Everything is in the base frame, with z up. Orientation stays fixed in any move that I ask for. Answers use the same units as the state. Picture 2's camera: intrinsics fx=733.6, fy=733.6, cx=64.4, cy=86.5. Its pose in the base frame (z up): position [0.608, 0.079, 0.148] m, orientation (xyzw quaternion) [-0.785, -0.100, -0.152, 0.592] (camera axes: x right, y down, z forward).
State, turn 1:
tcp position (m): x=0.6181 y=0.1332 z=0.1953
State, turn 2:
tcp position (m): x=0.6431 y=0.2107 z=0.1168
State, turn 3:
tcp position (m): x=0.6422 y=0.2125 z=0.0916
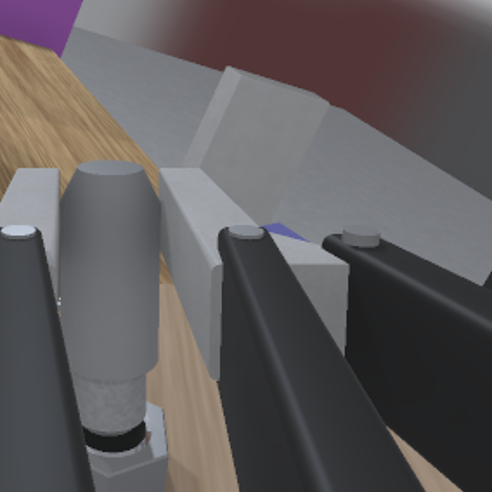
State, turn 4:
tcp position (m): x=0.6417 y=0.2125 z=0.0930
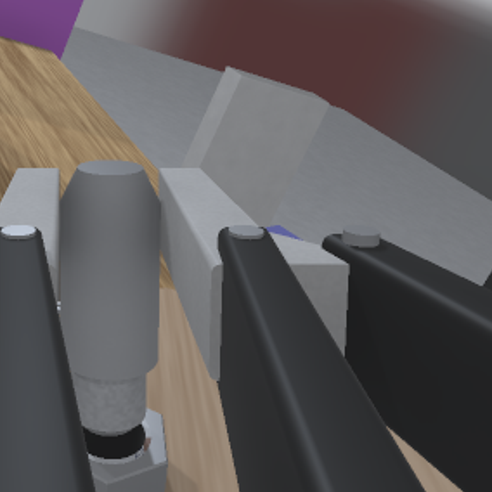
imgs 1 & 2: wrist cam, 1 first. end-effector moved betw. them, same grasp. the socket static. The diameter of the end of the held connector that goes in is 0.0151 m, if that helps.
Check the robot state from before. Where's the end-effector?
x=0.6417 y=0.2125 z=0.0930
